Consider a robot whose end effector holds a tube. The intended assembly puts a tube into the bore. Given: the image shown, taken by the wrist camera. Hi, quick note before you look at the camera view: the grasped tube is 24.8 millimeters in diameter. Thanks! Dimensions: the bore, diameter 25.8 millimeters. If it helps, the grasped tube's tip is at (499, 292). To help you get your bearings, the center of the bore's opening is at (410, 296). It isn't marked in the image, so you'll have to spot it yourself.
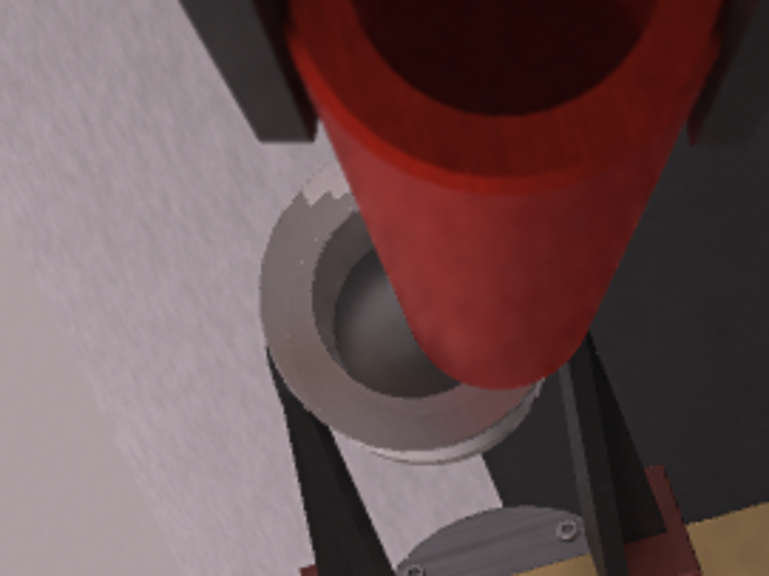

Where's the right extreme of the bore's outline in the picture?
(510, 296)
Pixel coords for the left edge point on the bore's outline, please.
(311, 297)
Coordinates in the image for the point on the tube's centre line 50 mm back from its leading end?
(500, 198)
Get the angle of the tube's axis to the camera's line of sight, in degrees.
10°
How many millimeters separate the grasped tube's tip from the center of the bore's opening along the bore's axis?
Can't tell exactly when looking along the axis: roughly 0 to 11 mm. A side view would help.
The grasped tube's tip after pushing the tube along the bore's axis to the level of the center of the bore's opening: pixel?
(499, 292)
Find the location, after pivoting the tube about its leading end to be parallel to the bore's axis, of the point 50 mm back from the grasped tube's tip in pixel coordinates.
(500, 198)
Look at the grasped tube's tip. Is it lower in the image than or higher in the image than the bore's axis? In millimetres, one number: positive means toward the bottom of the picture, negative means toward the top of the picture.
-0.5
